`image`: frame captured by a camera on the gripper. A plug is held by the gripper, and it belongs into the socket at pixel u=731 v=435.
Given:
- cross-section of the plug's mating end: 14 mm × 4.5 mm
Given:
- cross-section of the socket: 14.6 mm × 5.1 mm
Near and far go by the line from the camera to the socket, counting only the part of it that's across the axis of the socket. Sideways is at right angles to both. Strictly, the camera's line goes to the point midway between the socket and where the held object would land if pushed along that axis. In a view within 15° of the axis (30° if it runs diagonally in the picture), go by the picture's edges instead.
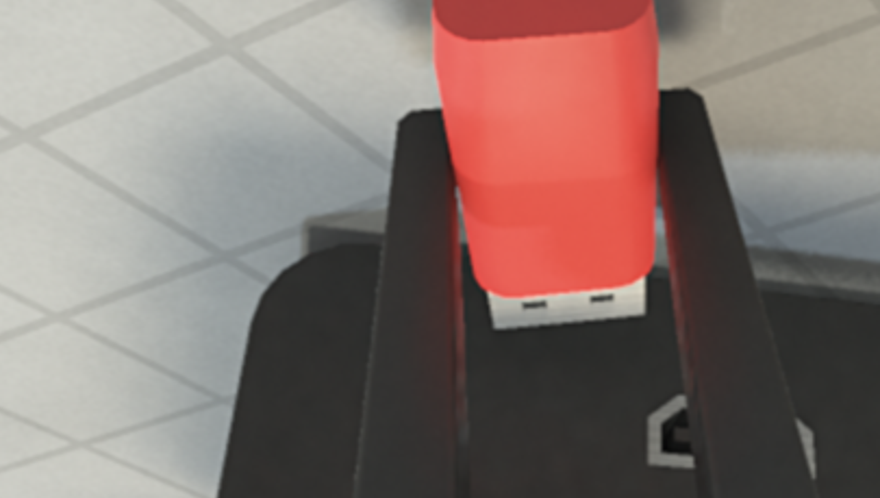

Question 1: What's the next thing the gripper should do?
Tilt the plug's back end 11° to the right and 7° away from the viewer, pivoting on its leading end. Roll it 7° clockwise, as seen from its back end. Move the plug 20.1 mm to the right. Then push it straight in.
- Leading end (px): [568, 301]
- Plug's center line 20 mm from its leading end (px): [558, 189]
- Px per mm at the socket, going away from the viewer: 9.0
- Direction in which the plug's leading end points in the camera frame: [-0.04, 0.57, 0.82]
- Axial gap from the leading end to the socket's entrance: 8.5 mm
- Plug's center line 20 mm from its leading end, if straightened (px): [612, 187]
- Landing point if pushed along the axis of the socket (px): [552, 342]
